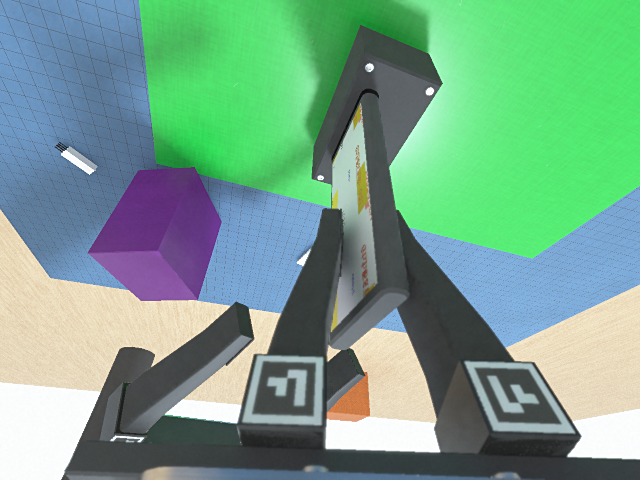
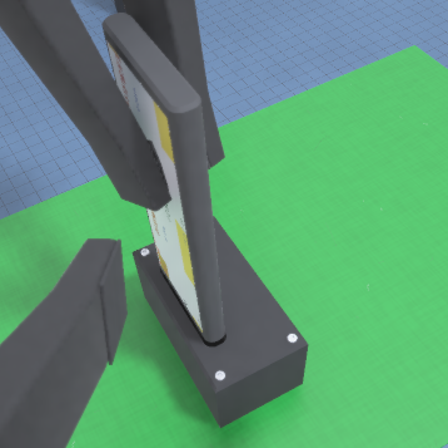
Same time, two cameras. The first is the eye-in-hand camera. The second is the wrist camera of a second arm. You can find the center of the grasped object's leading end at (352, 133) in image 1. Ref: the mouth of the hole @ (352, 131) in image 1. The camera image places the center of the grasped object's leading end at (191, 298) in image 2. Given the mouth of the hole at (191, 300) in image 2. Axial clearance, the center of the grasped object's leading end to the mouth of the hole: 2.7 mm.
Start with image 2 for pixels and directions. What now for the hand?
It's lined up and straight, so push it straight in.

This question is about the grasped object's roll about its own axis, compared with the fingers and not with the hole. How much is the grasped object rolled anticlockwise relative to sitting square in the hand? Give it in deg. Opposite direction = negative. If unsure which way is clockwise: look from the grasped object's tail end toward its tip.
-18.9
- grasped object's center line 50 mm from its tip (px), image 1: (355, 186)
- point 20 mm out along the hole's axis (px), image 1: (354, 149)
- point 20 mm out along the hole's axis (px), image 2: (187, 276)
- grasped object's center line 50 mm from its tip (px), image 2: (178, 230)
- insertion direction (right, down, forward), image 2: [0.05, 0.56, 0.83]
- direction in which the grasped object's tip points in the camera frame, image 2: [0.06, 0.56, 0.83]
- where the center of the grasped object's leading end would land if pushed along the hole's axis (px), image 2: (191, 301)
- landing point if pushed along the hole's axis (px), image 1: (352, 131)
